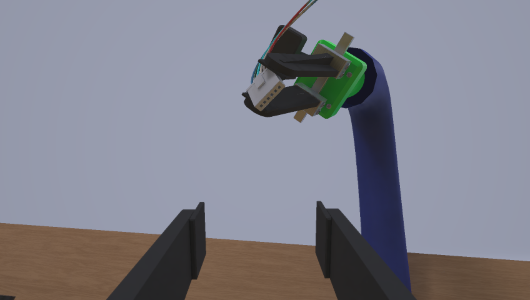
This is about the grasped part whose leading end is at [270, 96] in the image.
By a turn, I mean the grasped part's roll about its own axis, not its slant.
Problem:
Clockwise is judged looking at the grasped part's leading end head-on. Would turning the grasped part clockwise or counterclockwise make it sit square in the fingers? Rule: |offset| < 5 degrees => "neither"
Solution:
counterclockwise
